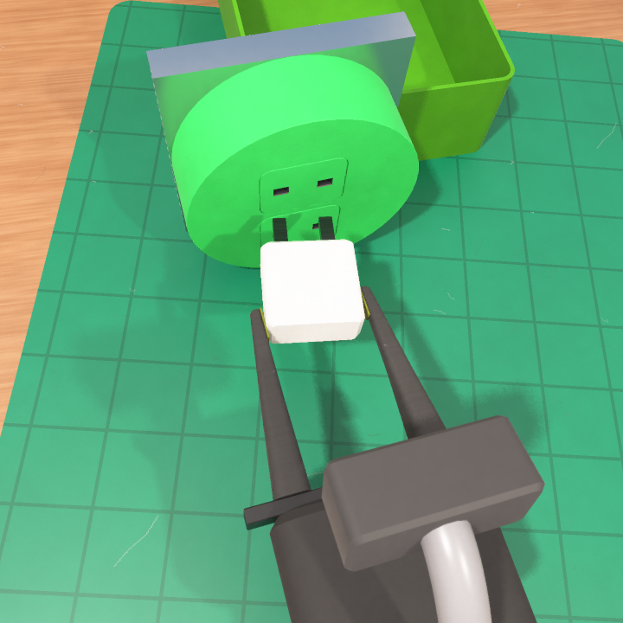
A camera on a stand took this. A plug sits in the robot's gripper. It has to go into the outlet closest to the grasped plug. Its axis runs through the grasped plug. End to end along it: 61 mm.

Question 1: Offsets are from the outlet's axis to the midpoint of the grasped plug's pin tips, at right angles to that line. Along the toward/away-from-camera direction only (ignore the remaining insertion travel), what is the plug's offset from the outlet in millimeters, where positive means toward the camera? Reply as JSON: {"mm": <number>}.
{"mm": -2.0}

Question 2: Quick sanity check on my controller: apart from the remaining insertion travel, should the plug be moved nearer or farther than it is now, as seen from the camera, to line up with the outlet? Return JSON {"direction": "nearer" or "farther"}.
{"direction": "nearer"}

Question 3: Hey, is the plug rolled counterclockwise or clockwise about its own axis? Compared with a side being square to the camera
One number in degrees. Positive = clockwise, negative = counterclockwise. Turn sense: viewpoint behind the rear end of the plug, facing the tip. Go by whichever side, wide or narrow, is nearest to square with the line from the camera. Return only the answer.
8

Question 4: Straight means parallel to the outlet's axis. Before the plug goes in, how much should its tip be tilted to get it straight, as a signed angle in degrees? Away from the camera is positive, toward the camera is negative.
-5°
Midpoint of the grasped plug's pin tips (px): (301, 219)
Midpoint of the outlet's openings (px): (303, 187)
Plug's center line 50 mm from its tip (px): (312, 311)
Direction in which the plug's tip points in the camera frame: [-0.10, -0.88, 0.47]
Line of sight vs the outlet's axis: 56°
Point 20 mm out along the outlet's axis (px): (314, 221)
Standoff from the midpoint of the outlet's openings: 15.6 mm
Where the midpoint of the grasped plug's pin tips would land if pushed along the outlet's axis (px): (293, 192)
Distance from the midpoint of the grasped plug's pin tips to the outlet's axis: 5.7 mm
